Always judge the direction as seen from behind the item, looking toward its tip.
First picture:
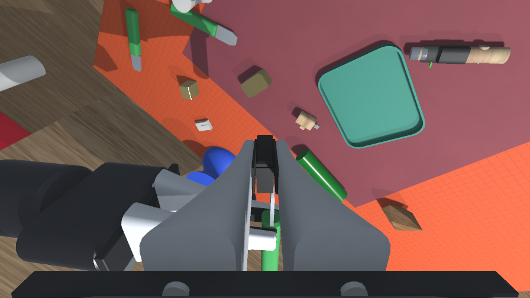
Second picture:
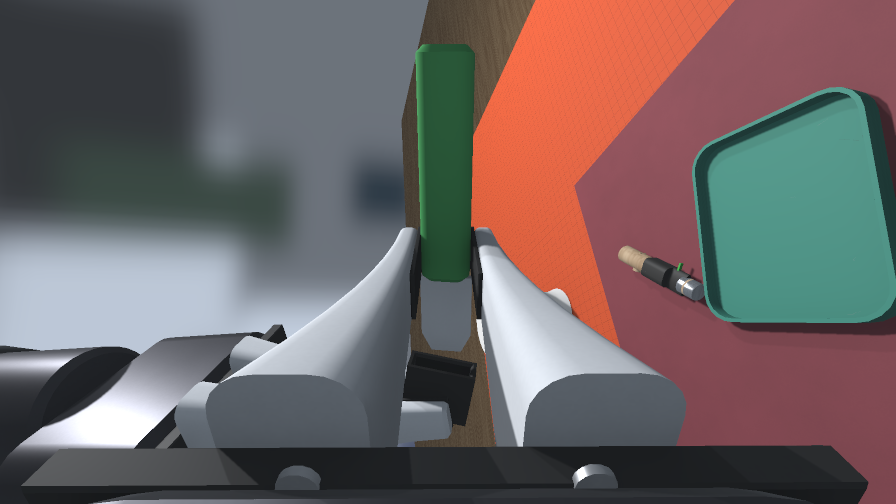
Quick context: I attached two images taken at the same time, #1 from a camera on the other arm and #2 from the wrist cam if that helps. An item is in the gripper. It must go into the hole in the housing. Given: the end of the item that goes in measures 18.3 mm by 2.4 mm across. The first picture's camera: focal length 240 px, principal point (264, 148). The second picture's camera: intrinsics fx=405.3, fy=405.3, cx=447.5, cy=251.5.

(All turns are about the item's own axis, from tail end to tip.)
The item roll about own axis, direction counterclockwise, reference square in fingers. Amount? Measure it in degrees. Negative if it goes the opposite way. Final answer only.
-7.3
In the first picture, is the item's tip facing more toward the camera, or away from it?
toward
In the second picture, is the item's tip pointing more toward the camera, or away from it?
away
